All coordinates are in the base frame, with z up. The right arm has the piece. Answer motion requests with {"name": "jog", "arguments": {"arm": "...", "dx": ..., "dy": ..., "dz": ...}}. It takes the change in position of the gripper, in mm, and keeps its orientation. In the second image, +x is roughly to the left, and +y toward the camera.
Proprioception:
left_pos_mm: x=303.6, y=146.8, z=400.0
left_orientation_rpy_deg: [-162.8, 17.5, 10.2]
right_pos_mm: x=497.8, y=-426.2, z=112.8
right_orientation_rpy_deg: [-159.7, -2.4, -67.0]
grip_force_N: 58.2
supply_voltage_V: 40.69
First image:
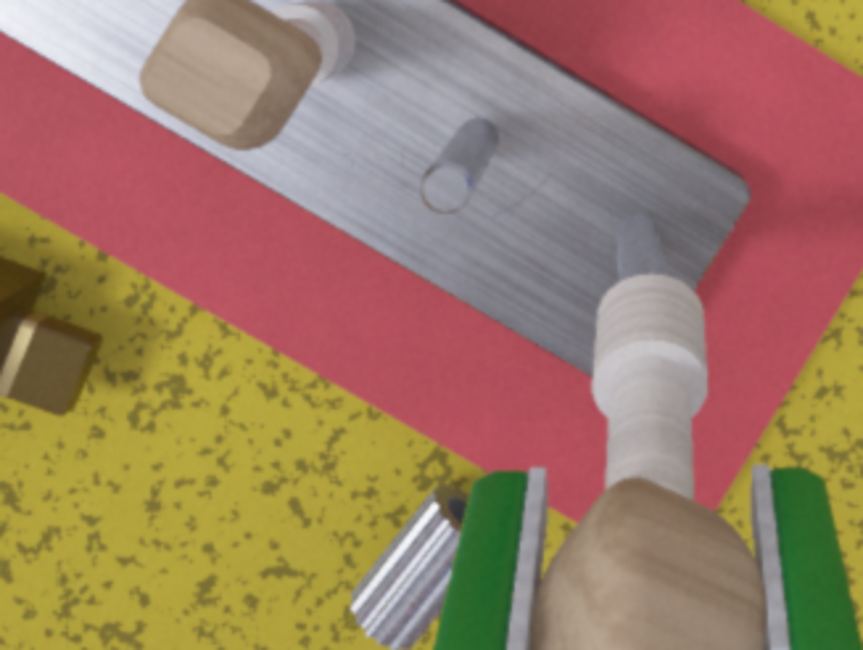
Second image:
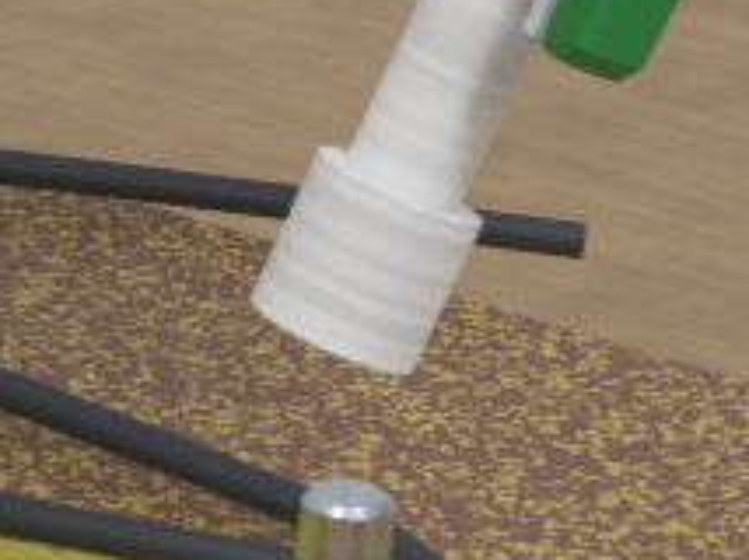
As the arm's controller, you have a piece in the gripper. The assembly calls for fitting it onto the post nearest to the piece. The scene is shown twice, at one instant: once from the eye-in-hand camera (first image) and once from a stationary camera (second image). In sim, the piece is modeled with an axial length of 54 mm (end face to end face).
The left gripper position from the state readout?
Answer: x=303.6, y=146.8, z=400.0
